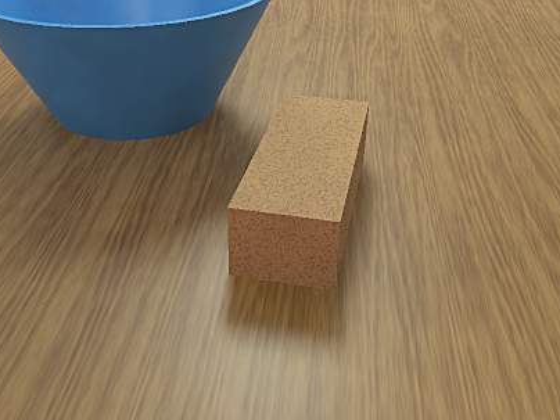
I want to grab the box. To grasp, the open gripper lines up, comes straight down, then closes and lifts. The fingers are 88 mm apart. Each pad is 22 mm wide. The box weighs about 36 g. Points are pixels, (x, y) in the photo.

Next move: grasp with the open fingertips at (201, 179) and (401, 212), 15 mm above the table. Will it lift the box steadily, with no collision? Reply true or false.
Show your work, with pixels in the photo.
Way in: clear.
The fingers overlap it by 17 mm from their tips.
Width at the pads: 42 mm
Once gripped, the pads press on it head-on.
Weight: about 36 g
Center of mass: (306, 179), 13 mm horizontally from the middle of where it's gripped
The pads can hold that.
Answer: true
